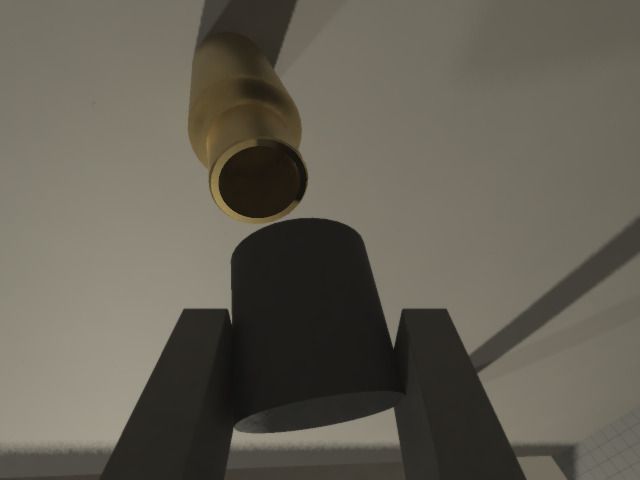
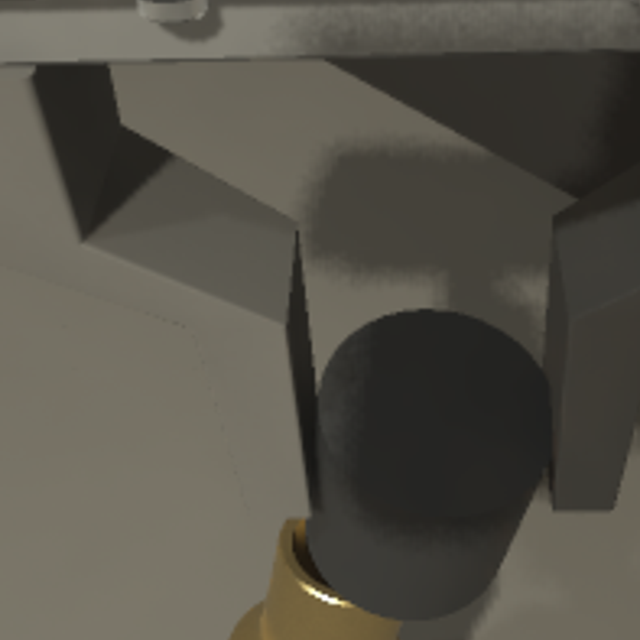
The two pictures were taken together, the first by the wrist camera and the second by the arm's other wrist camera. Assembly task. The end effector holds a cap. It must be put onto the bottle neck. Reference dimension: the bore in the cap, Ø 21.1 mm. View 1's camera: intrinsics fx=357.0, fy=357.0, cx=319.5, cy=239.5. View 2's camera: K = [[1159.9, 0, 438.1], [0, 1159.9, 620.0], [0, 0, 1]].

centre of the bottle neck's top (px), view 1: (260, 184)
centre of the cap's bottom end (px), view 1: (299, 258)
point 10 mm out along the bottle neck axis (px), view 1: (267, 211)
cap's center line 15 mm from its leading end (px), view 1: (310, 335)
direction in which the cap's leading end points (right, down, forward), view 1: [-0.16, -0.81, 0.56]
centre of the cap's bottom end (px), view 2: (406, 529)
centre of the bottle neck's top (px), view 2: (351, 549)
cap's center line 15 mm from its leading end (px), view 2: (423, 468)
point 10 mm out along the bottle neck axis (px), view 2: (365, 498)
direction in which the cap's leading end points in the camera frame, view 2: [-0.15, 0.38, 0.91]
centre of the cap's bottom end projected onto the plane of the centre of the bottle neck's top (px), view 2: (382, 601)
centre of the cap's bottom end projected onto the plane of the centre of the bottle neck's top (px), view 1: (285, 216)
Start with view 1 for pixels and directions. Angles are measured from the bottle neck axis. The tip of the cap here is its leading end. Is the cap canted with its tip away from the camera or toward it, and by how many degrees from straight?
Tip toward the camera, 15°
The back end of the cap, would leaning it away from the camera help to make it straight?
No
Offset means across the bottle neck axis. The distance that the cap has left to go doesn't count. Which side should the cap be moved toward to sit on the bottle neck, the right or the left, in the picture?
left
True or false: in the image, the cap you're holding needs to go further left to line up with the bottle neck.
True
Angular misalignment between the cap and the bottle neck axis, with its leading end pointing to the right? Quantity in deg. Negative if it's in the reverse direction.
+8
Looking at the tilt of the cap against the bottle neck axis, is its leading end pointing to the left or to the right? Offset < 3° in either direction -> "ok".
right
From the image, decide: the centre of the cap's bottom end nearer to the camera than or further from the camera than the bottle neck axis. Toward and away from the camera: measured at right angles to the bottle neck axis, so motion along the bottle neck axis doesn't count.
further
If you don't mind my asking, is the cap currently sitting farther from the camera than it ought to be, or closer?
farther
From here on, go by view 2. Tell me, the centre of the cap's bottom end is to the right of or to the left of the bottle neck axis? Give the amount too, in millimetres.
6 mm right
